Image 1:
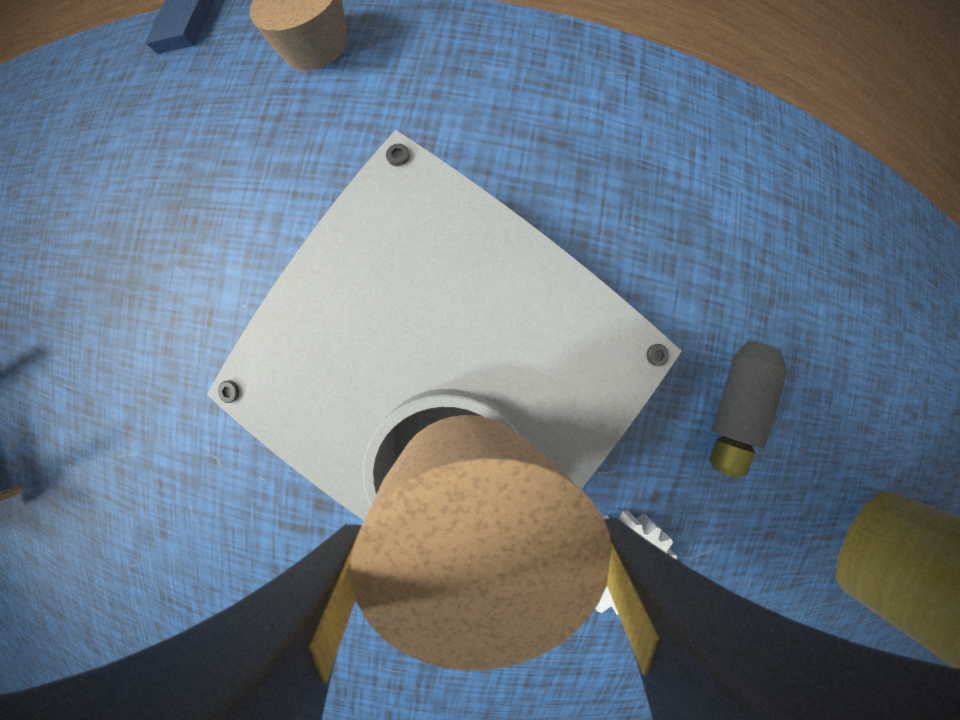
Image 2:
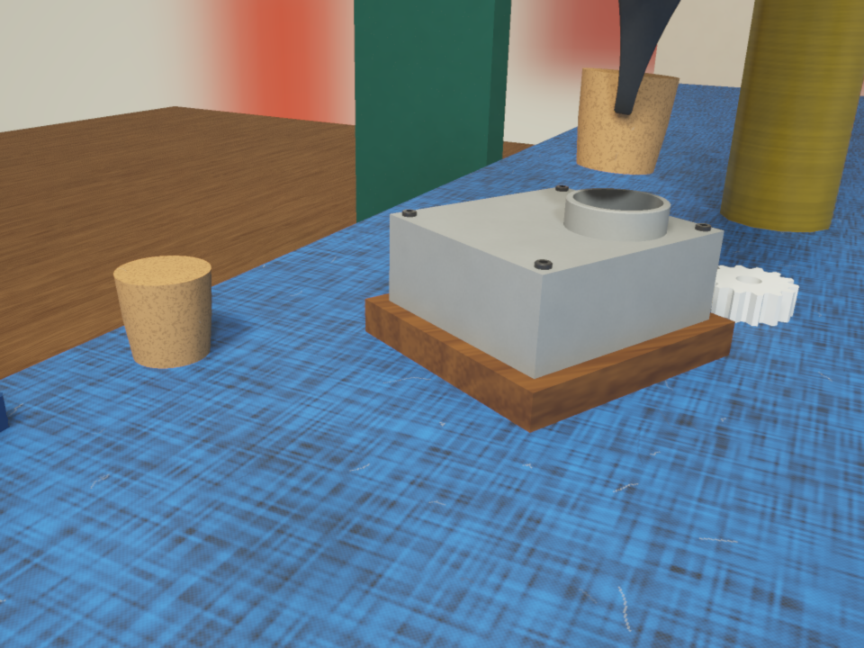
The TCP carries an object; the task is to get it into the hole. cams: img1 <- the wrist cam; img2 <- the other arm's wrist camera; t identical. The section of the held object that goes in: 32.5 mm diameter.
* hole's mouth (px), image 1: [446, 479]
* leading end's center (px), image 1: [466, 484]
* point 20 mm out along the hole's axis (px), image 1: [444, 514]
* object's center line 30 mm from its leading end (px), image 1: [481, 567]
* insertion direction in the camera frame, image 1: [-0.06, -0.06, 1.00]
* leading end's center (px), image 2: [614, 166]
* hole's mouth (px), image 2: [617, 199]
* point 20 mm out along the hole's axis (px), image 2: [624, 145]
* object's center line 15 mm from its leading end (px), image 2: [621, 126]
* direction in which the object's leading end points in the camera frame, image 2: [-0.09, 0.93, 0.36]
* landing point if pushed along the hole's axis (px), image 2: [611, 196]
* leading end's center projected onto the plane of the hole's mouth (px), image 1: [465, 467]

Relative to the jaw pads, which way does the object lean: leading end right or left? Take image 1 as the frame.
left

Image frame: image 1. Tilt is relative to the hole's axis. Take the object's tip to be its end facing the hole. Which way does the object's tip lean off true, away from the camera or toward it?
Toward

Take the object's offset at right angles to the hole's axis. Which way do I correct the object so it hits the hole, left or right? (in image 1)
left

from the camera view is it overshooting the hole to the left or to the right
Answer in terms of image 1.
to the right

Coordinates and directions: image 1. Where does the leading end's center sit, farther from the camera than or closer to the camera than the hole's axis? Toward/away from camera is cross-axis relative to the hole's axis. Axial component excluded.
closer

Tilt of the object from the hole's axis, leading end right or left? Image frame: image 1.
left

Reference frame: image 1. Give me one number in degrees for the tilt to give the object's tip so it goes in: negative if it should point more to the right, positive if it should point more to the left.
-2.4°
